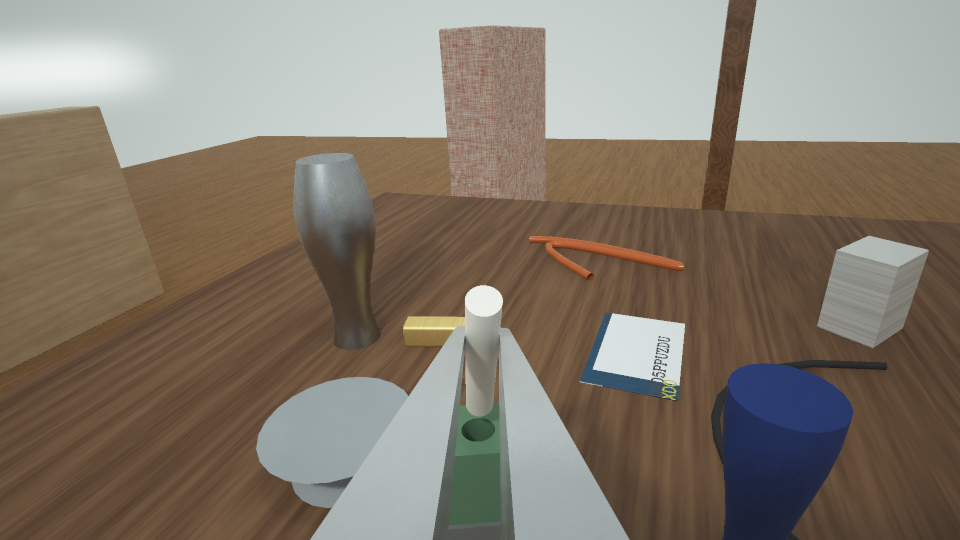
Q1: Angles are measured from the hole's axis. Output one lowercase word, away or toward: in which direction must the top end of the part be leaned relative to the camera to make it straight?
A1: away
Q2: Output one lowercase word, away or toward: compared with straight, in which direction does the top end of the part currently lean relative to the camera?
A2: toward
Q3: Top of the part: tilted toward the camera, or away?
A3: Toward
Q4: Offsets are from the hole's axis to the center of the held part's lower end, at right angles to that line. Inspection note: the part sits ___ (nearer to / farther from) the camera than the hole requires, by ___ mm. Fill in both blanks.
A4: Farther from, 1 mm
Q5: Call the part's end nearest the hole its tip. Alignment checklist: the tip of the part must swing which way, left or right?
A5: right
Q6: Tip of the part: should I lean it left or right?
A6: Right.
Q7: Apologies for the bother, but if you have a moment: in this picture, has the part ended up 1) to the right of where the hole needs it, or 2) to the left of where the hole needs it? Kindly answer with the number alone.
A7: 1
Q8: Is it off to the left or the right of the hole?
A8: right
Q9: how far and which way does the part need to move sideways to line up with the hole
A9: 1 mm left
